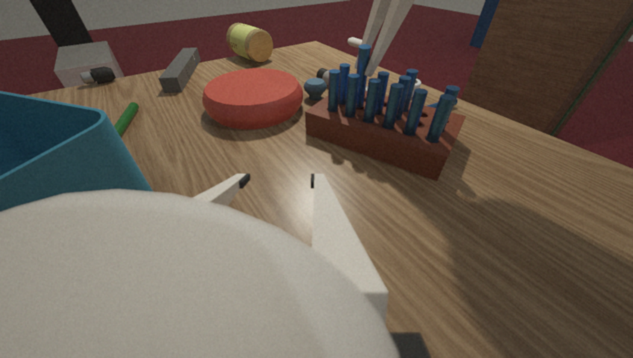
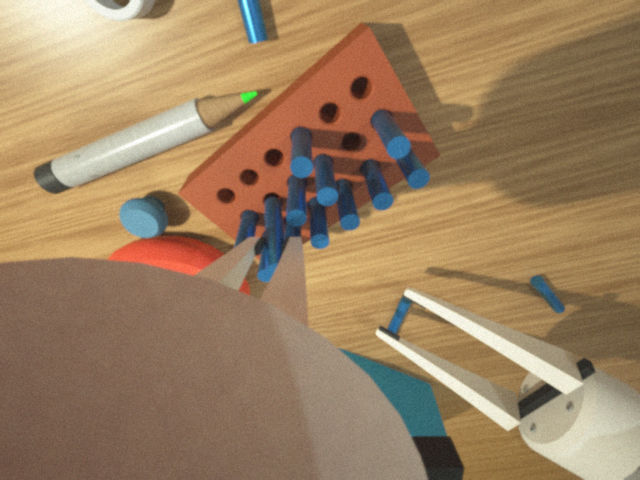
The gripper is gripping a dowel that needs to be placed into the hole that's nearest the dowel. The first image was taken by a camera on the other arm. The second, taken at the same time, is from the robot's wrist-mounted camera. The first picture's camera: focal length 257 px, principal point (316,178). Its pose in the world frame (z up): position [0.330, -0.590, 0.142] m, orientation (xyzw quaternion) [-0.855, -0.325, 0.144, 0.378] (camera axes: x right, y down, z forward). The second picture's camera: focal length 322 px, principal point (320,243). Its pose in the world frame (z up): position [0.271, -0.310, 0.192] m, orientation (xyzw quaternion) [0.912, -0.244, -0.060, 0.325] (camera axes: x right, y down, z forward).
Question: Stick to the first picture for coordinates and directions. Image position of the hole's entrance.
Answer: (359,106)
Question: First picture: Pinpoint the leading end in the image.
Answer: (358,105)
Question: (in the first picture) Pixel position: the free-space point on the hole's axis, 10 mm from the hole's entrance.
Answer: (360,97)
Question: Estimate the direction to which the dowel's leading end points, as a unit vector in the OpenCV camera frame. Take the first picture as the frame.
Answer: [0.03, 0.67, 0.75]
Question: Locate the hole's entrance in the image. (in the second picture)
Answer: (272,200)
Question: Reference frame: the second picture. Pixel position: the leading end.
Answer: (273,204)
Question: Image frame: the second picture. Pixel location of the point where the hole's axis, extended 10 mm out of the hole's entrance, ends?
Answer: (271,209)
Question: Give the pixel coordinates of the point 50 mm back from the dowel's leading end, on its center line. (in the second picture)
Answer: (276,264)
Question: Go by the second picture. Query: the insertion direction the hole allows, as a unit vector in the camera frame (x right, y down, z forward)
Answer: [-0.05, -0.62, 0.78]
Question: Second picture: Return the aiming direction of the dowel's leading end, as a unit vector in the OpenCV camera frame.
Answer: [-0.14, -0.66, 0.74]
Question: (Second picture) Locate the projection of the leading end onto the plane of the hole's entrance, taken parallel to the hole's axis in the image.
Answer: (273,202)
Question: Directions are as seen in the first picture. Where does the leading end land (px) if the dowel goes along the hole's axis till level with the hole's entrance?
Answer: (358,107)
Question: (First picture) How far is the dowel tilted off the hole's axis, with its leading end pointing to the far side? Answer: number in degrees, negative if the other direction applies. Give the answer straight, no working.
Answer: +6
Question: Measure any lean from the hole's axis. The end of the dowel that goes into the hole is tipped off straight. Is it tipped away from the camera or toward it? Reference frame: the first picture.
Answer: away
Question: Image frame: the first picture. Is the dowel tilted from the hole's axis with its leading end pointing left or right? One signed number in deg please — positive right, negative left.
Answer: +1
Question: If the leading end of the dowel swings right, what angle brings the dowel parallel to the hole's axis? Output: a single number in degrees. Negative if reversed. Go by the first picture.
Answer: -1
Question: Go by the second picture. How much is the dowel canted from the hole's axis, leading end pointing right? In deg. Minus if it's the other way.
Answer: -6
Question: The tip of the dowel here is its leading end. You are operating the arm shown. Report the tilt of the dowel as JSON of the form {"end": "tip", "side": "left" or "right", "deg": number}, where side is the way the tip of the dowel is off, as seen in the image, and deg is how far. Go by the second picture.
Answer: {"end": "tip", "side": "left", "deg": 6}
